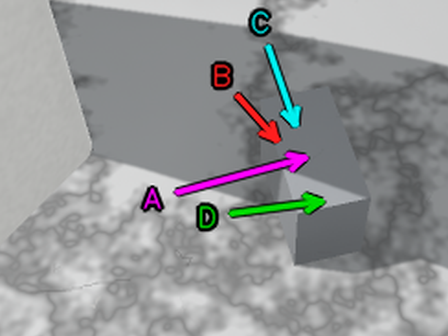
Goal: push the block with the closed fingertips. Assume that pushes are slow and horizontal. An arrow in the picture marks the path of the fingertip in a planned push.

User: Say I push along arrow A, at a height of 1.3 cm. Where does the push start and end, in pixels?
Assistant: From (177, 192) to (304, 158)

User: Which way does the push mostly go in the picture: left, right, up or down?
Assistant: right

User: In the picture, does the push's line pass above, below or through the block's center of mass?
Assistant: Above it

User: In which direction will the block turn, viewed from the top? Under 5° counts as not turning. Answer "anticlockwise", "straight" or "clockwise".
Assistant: clockwise
